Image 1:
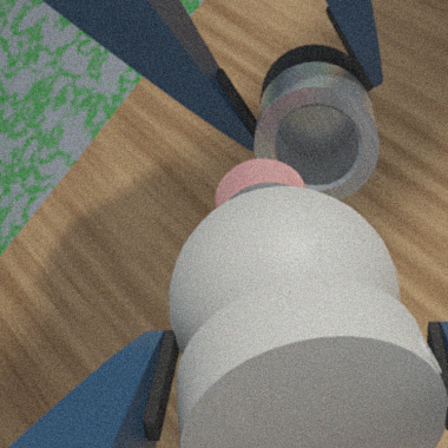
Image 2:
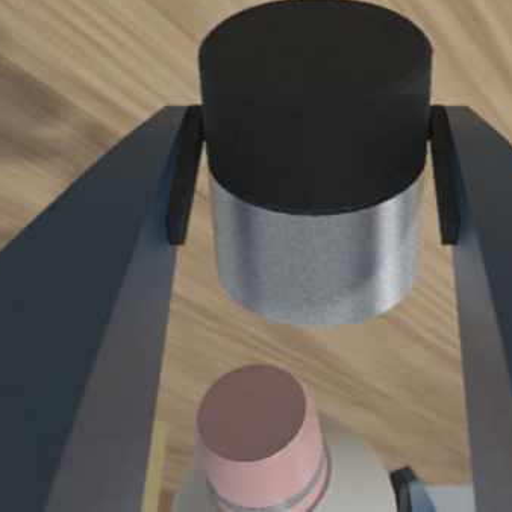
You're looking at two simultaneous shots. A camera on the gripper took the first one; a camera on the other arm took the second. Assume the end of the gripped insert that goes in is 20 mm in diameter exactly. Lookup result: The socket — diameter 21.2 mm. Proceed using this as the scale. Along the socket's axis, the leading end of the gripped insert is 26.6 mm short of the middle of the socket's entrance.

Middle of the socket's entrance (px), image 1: (316, 148)
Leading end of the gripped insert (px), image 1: (260, 194)
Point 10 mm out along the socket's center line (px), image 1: (317, 165)
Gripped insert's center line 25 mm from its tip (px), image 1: (276, 261)
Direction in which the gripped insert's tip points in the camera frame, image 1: [-0.21, -0.64, 0.74]
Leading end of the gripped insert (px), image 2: (251, 411)
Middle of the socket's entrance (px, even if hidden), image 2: (319, 254)
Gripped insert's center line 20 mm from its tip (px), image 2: (270, 474)
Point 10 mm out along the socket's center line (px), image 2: (319, 304)
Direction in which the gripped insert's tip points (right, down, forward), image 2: [-0.10, -0.76, -0.64]
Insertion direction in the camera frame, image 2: [0.00, -0.86, -0.51]
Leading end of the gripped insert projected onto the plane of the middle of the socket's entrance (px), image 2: (242, 284)
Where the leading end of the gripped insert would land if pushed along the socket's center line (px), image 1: (265, 146)
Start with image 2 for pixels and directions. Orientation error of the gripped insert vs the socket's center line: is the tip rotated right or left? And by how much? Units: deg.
7° left
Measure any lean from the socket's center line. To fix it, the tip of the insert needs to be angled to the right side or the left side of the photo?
It needs to be angled to the right side.
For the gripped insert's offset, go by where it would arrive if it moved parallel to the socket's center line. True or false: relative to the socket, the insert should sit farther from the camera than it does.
True
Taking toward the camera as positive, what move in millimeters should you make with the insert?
-5.8 mm
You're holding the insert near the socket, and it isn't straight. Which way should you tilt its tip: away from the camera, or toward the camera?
away
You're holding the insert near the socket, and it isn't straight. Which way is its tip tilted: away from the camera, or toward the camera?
toward
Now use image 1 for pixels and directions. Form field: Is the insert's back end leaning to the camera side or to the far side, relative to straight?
The back end leans 5° to the far side.
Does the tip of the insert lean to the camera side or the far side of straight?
It leans to the camera side, by 5°.
